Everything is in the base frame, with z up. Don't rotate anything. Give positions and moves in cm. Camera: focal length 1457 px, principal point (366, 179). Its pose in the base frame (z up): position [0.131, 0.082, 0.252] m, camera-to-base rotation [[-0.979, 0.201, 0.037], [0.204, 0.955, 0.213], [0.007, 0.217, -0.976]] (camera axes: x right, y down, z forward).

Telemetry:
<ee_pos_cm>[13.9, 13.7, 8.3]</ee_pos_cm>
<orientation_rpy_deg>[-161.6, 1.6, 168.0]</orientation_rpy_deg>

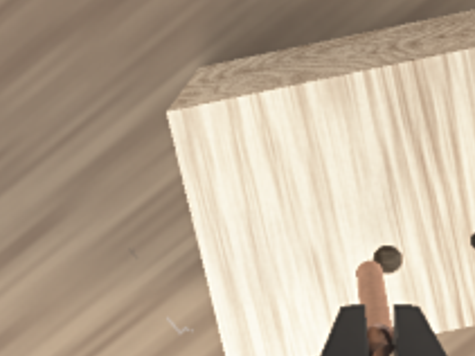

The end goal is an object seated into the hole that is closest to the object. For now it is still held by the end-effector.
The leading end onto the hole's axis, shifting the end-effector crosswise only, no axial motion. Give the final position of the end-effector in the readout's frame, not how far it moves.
[13.6, 13.8, 8.3]
